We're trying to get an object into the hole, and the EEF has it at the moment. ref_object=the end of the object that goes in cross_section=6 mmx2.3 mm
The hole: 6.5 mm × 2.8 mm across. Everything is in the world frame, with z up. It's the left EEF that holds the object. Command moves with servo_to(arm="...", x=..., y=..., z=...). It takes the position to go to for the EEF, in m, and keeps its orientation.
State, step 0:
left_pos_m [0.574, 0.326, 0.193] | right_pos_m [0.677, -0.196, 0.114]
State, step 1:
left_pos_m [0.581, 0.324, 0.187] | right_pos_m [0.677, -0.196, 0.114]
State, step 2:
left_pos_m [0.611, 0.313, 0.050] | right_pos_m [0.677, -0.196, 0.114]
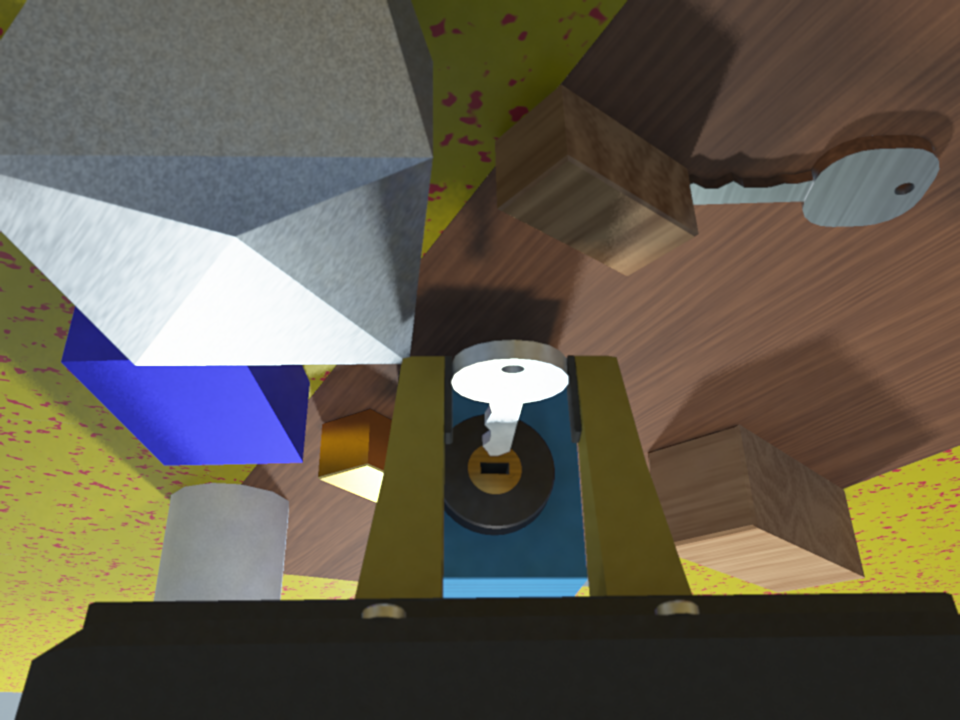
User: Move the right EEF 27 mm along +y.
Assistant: servo_to(arm="right", x=0.677, y=-0.169, z=0.114)
